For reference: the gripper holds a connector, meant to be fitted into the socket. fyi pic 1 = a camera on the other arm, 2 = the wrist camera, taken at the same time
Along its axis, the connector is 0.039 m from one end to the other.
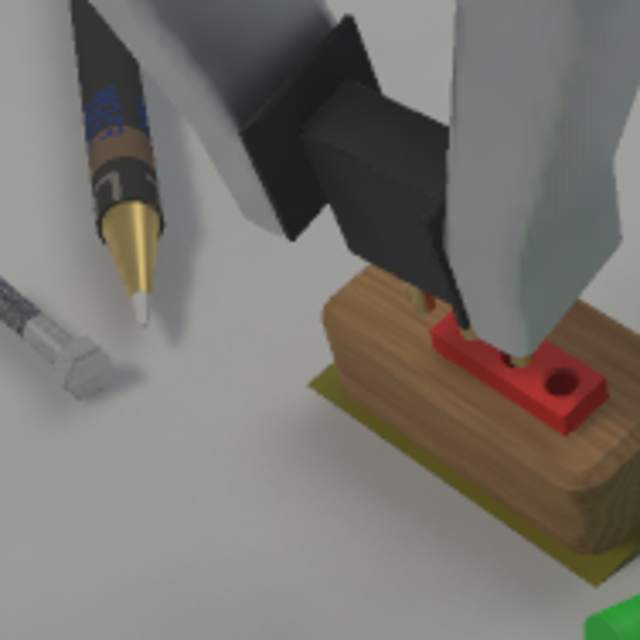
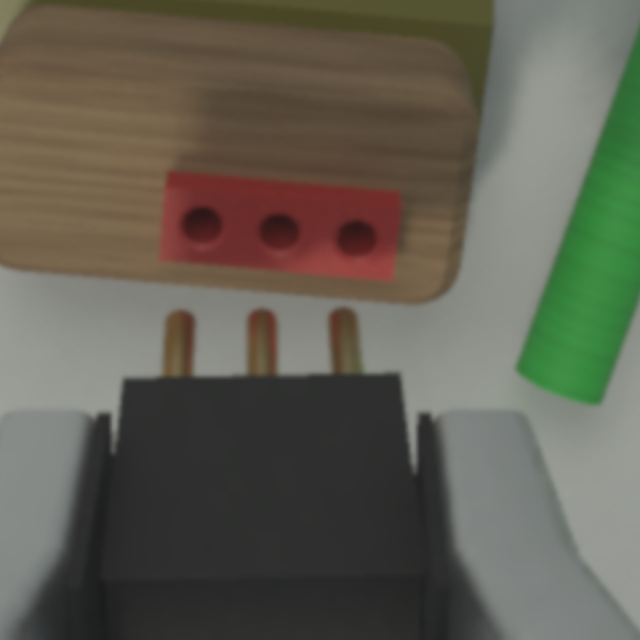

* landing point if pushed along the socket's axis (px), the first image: (482, 374)
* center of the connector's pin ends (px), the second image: (261, 321)
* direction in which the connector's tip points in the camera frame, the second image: [-0.03, -0.42, 0.91]
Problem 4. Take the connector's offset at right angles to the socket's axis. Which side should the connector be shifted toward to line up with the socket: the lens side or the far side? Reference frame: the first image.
the far side
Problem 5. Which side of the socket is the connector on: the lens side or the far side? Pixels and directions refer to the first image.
the lens side
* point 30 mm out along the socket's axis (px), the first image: (483, 194)
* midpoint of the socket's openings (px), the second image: (279, 234)
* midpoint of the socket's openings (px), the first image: (515, 353)
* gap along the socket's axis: 8.9 mm
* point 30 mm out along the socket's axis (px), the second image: (273, 389)
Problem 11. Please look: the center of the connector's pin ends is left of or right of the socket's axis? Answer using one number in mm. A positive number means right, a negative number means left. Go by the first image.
-4.8
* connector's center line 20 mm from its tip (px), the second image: (262, 457)
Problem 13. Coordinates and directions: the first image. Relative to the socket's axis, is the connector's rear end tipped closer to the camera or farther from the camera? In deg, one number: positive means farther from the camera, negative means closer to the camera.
-6
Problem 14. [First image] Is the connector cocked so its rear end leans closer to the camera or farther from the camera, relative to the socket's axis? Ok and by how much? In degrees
6 deg closer
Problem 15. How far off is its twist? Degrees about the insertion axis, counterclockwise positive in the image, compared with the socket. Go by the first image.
+6
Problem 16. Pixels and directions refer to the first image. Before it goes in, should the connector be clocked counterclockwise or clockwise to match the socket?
clockwise
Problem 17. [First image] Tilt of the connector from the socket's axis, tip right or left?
right
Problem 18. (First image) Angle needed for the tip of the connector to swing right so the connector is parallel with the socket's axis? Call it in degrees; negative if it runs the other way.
-4
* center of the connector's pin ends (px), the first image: (472, 330)
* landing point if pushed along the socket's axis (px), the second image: (264, 279)
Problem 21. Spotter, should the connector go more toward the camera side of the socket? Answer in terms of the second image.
Yes
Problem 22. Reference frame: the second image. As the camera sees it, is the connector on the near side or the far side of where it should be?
the far side
